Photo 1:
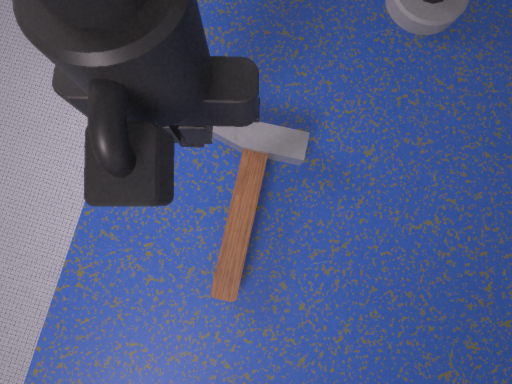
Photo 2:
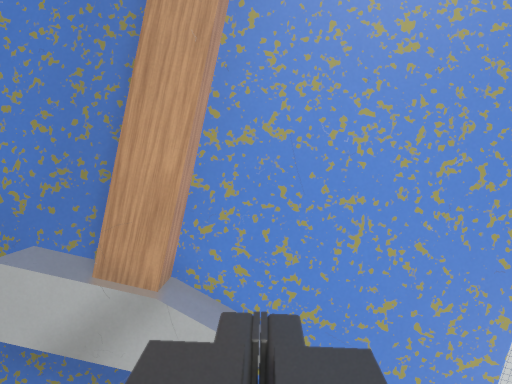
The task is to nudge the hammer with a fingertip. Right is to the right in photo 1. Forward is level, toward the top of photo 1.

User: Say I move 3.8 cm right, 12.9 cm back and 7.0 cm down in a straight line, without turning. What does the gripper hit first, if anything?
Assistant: The hammer
